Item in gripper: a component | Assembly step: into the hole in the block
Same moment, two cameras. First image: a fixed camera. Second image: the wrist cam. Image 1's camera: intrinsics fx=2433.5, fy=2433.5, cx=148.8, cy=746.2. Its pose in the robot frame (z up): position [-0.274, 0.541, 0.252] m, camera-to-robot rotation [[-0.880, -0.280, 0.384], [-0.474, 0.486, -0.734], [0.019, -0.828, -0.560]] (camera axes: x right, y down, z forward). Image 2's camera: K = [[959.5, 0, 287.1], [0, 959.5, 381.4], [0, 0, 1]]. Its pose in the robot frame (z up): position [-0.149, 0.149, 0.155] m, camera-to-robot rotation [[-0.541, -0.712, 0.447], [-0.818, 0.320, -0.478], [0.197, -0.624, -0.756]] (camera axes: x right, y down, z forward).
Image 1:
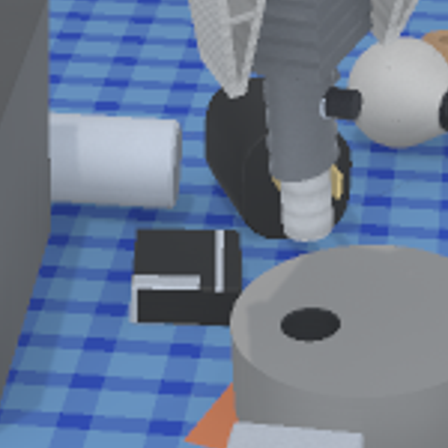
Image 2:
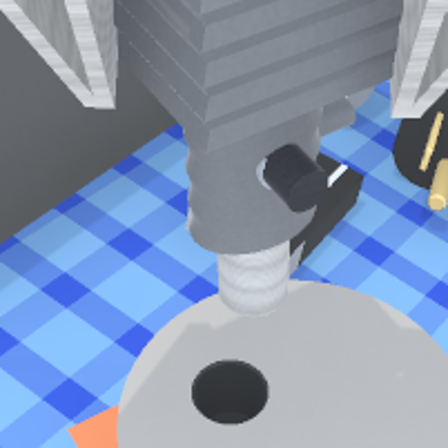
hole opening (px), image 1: x=310, y=324
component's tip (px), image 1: x=308, y=229
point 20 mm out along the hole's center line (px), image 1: x=308, y=246
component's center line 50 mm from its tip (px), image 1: x=295, y=15
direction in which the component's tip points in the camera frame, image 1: [0.10, 0.74, 0.66]
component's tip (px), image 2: x=253, y=292
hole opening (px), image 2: x=230, y=391
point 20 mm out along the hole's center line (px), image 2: x=229, y=321
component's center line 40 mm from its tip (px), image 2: x=254, y=81
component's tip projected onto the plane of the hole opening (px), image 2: x=251, y=364
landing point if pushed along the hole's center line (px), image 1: x=310, y=307

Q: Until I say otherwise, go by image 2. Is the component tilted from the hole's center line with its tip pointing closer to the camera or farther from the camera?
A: closer

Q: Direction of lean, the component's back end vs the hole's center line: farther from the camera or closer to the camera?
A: farther

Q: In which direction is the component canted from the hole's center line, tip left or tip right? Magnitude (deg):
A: right, 1°

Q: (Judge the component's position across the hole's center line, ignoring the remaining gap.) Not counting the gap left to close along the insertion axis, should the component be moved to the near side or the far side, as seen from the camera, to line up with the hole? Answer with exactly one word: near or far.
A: near
